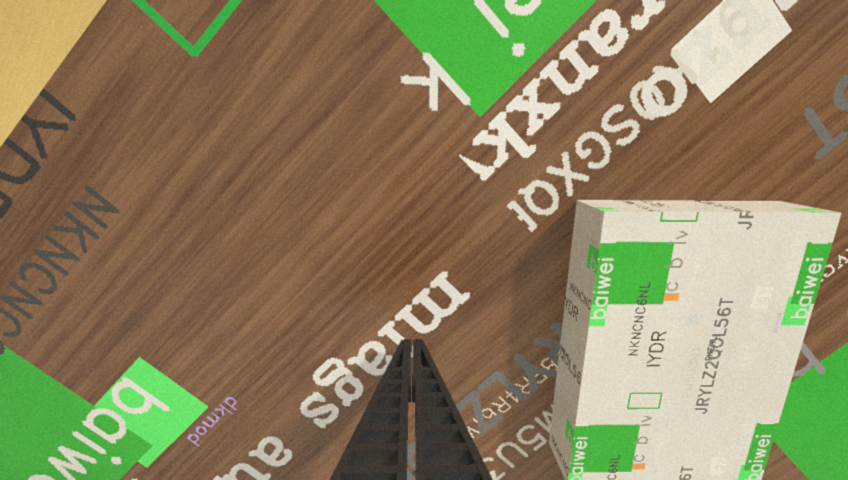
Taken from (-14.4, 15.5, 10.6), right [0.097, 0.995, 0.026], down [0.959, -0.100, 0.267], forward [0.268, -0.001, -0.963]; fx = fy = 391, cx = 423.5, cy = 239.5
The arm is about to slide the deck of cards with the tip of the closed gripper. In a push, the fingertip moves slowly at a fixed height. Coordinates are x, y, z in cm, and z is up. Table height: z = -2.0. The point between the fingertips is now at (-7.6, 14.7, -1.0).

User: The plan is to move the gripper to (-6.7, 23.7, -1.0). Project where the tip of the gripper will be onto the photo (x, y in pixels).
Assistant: (679, 344)

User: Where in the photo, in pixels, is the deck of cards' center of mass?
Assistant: (671, 346)

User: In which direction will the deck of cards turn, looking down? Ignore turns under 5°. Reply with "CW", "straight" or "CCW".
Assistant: straight
